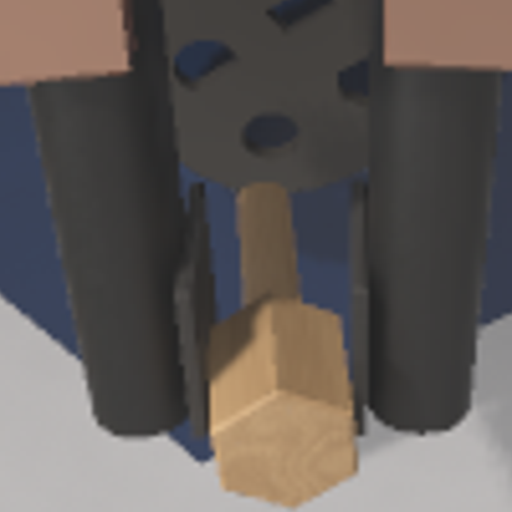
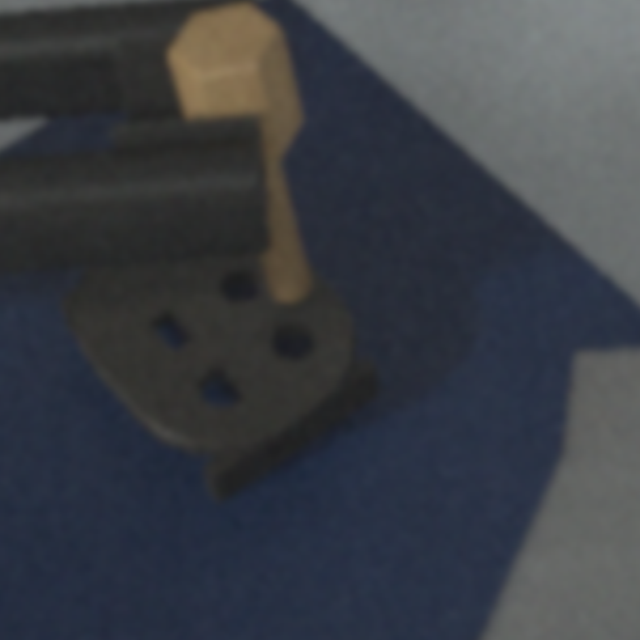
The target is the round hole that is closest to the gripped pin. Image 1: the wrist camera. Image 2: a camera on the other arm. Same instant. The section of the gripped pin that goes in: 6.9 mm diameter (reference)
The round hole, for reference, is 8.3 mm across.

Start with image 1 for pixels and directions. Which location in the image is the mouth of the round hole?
(271, 136)

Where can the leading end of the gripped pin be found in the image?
(263, 202)

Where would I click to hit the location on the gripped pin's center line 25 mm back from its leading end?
(272, 298)

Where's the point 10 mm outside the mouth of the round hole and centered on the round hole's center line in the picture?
(269, 172)

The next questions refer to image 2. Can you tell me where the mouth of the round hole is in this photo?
(293, 340)

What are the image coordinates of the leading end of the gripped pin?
(290, 286)

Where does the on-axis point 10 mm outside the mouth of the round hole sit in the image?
(288, 306)

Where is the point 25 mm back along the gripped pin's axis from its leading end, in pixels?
(262, 182)

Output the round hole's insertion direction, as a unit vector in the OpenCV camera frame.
[-0.02, 0.60, 0.80]

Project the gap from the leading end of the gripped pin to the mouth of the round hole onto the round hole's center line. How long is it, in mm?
16.5 mm

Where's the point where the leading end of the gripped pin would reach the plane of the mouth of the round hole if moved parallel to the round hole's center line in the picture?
(298, 343)

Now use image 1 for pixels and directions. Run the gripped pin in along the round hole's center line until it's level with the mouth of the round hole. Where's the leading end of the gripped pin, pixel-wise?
(266, 141)

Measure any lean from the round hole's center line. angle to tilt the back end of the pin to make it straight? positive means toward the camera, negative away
-5°

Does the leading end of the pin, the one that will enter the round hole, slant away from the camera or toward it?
away

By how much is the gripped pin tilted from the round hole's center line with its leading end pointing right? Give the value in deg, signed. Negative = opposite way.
-3

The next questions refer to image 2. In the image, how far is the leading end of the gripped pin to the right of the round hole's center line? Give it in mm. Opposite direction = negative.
0.8
